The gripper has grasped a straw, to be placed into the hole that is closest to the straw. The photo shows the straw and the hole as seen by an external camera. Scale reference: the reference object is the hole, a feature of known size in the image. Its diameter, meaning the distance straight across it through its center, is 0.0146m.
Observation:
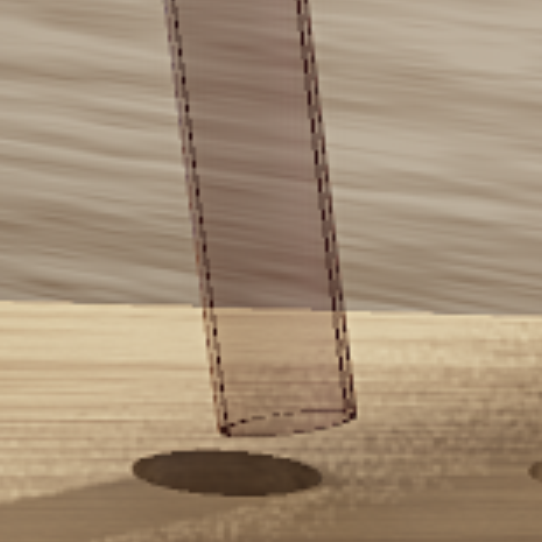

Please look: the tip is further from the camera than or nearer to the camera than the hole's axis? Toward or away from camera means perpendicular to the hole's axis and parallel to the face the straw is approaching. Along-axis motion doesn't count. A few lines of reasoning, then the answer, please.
Tip at (287, 423), hole at (227, 472)
Gap along the axis ≈ 3.6 mm
Pushed straight in, it lands at (284, 468)
Its miss has a component of 7.0 px further from the camera
Scale that way ≈ 3.09 px/mm
Offset = 7.0 / 3.09 = 2.3 mm
Final answer: further
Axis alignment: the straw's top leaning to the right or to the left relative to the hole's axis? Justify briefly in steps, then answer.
Tip at (287, 423)
20 mm back along its center line: (256, 164)
If it were straight, that would be at (302, 165)
The difference has a component of 46.7 px to the left
At about 13.31 px/mm, that's 46.7 / 13.31 = 3.5 mm
Its top leans asin(3.5 / 20) = 10° that way, so its tip points to the right
Final answer: left
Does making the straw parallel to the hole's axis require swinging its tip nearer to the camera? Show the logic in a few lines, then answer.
If it were straight, the straw would be seen about 77° from end-on
It's seen about 81° from end-on
Its top leans 81 - 77 = 4° further from the camera, so its tip points nearer to the camera
Final answer: no
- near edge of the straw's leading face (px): (286, 435)
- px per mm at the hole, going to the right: 13.2
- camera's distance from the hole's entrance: 21.3 cm
